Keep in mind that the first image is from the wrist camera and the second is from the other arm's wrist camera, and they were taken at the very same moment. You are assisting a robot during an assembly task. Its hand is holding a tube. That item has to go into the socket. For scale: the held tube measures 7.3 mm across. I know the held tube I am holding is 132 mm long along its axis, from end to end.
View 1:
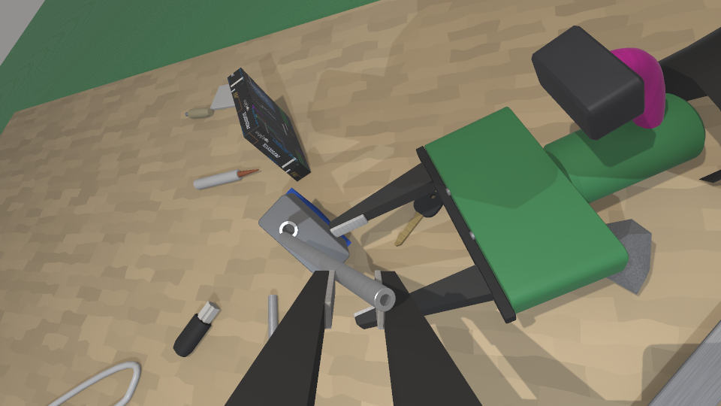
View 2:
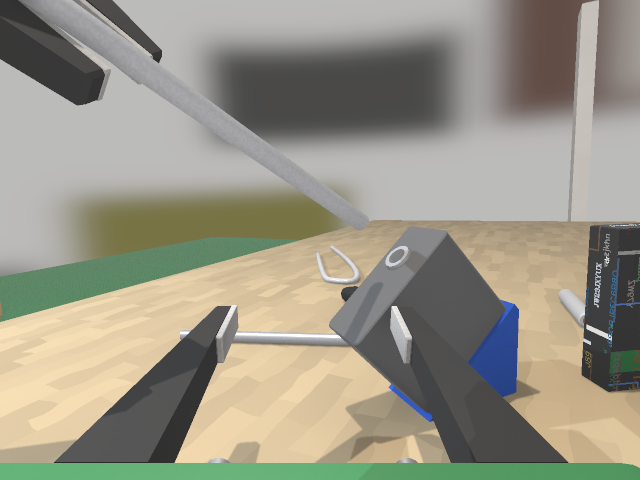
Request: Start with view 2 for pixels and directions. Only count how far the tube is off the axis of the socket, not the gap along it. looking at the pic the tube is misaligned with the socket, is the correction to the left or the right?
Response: to the right
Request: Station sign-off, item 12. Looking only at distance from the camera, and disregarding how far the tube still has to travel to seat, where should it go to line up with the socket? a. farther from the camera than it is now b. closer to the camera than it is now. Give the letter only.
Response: b
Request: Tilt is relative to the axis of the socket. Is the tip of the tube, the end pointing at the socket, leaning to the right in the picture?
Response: Yes
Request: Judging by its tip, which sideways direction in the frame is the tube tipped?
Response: Right
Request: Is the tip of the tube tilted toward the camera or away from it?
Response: away
